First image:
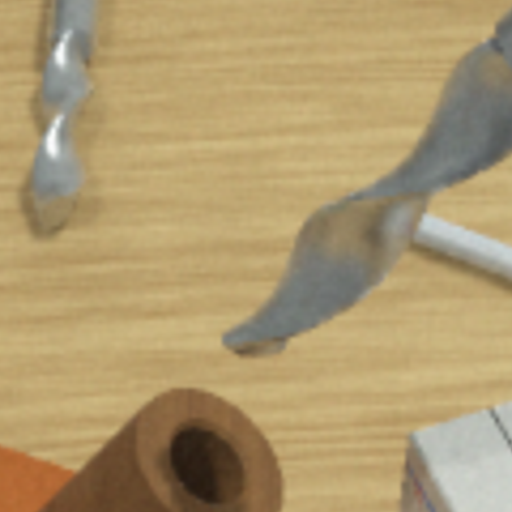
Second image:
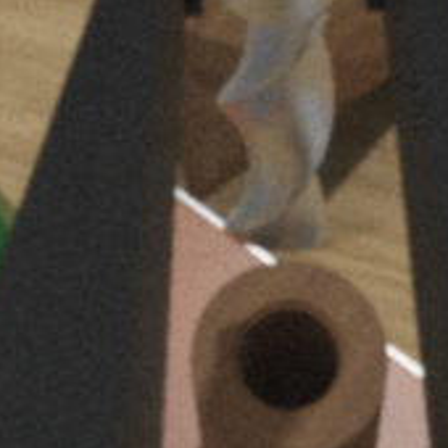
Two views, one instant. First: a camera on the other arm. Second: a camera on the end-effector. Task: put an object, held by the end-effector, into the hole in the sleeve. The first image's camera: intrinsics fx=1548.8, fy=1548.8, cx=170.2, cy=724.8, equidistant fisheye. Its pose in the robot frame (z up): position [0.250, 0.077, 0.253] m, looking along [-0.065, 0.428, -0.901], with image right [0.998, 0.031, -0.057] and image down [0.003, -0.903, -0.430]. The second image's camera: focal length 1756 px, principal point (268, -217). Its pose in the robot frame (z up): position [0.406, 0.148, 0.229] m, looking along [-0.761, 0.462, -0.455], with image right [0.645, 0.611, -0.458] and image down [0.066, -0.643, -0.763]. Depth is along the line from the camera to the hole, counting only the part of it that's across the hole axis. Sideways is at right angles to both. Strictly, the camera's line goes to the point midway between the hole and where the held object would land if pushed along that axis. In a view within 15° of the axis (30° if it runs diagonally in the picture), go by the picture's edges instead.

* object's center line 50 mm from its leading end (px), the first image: (490, 104)
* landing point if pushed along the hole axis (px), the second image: (274, 291)
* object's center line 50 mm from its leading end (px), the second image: (276, 16)
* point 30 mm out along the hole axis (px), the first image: (335, 356)
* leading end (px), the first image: (255, 339)
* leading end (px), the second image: (273, 229)

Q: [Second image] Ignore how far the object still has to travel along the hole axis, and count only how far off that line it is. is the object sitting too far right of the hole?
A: no

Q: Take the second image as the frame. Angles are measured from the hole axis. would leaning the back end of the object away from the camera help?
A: no
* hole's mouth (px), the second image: (289, 356)
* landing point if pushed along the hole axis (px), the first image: (173, 417)
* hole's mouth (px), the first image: (211, 463)

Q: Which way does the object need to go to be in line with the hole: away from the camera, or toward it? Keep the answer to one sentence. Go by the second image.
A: It needs to go toward the camera.
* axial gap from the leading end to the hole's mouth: 21.2 mm

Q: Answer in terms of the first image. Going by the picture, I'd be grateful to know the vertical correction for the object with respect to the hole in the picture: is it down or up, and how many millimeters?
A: Down, 8.7 mm

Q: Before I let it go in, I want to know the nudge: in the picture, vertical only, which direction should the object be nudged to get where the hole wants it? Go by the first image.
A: Down

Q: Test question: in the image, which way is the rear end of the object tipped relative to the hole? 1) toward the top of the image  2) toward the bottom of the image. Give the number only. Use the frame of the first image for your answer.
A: 1
